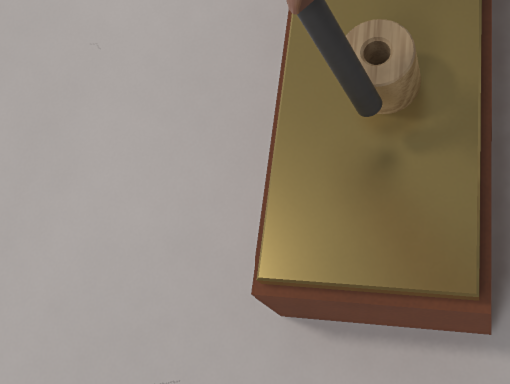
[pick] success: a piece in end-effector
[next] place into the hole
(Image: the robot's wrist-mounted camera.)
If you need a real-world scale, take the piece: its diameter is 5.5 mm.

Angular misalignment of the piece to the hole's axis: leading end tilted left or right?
right

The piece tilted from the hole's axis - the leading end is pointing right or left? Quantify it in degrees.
8° right

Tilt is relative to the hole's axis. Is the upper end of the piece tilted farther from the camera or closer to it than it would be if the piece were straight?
farther

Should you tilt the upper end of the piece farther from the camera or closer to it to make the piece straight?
closer

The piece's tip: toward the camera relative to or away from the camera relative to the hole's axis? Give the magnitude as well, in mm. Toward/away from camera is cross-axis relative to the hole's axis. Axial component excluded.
11.9 mm toward

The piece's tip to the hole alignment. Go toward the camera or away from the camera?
away
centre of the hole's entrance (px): (376,51)
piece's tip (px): (369,105)
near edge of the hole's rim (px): (380,62)
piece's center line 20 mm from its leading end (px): (333,44)
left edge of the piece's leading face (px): (357,110)
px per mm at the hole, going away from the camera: 4.2
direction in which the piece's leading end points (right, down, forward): [0.41, 0.59, 0.69]
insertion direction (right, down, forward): [0.23, 0.45, 0.86]
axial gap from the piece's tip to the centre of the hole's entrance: 0.9 mm
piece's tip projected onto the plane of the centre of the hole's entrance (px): (370,107)
